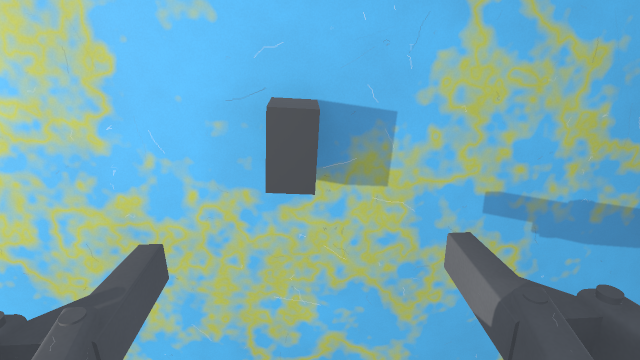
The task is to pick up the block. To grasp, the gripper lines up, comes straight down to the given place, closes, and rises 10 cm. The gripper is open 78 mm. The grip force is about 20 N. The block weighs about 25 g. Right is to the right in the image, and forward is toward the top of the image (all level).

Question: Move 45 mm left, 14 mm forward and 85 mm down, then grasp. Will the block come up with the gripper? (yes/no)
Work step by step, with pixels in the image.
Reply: Open fingertips: (126, 140) and (292, 135)
Their height above the table: 16 mm
Way in: a finger hits the block at (292, 130).
Answer: no

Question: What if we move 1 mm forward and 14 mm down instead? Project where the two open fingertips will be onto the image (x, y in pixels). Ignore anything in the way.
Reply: (181, 234) and (429, 225)

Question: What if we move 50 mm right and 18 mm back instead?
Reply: (345, 308) and (599, 297)

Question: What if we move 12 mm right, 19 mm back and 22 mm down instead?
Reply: (231, 274) and (450, 265)

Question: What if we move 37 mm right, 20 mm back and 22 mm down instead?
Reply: (301, 273) and (517, 264)

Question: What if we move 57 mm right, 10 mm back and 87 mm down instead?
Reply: (340, 182) and (490, 177)

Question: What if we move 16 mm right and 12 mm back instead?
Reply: (227, 297) and (492, 285)

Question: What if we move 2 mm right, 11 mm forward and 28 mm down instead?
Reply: (195, 186) and (425, 179)
